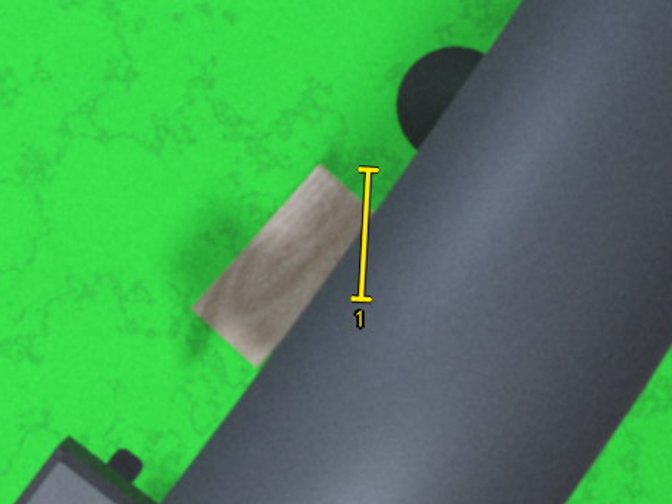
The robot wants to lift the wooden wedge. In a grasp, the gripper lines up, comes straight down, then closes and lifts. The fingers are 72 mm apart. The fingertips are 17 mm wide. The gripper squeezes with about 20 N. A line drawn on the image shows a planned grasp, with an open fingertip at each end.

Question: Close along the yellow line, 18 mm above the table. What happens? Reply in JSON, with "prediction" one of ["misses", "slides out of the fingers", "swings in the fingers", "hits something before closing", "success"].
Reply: {"prediction": "slides out of the fingers"}
